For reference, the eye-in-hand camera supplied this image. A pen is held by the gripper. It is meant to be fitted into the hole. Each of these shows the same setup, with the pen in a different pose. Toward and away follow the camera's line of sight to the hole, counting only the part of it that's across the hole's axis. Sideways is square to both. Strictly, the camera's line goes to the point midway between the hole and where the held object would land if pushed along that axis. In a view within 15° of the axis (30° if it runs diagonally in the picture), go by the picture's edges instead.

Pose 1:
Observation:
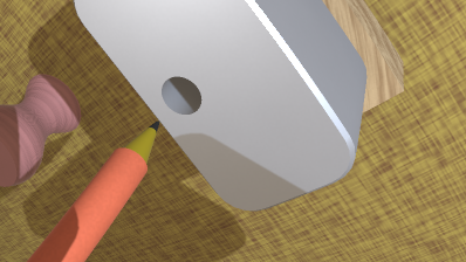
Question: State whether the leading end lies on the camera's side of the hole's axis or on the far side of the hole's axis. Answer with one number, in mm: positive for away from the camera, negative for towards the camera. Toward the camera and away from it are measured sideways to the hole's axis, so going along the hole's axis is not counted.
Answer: 5
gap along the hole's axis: 7 mm

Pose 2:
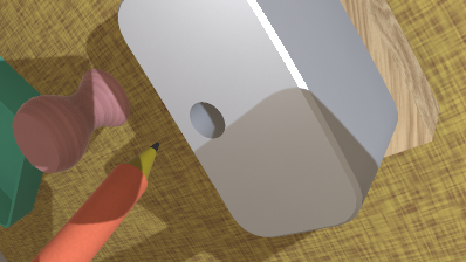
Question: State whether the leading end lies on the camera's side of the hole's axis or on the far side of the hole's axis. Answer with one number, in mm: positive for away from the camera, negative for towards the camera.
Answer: 6
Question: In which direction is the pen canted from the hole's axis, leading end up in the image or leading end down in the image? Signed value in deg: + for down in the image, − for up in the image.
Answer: -9
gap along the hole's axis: 13 mm

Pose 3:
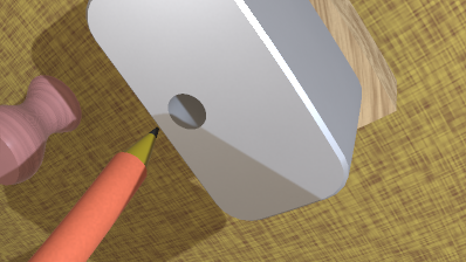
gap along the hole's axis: 11 mm

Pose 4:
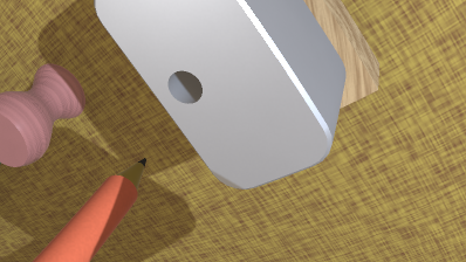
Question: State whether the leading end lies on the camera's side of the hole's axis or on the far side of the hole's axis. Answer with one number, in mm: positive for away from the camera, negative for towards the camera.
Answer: 8
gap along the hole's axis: 26 mm

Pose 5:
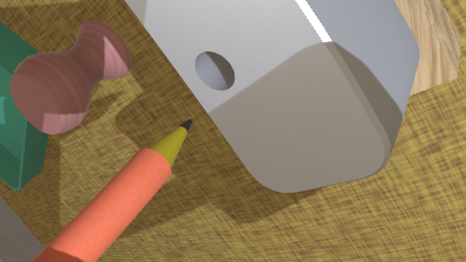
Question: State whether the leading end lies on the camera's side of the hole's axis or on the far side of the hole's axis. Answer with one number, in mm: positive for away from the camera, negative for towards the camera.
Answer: 7
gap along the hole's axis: 11 mm

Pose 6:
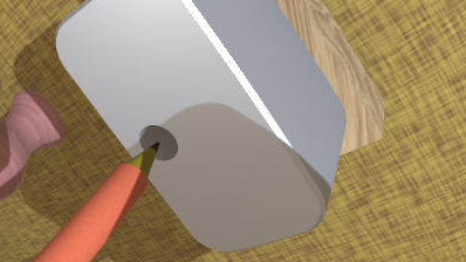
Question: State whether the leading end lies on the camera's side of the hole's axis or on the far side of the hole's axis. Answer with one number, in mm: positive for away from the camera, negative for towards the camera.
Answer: 0
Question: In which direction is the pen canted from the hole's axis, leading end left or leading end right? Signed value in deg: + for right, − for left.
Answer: 0
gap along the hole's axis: 0 mm

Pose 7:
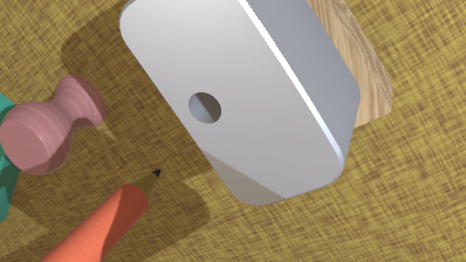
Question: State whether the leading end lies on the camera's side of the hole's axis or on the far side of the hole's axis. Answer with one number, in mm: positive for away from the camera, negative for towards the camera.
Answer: 2
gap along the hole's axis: 31 mm

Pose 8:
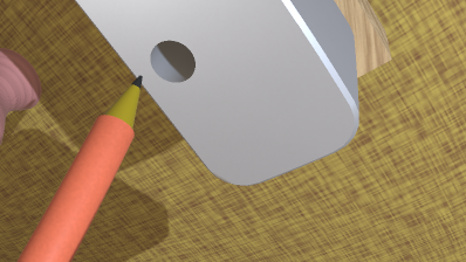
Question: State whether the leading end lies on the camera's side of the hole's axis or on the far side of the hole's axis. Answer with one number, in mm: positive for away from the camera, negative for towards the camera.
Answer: 6
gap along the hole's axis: 4 mm
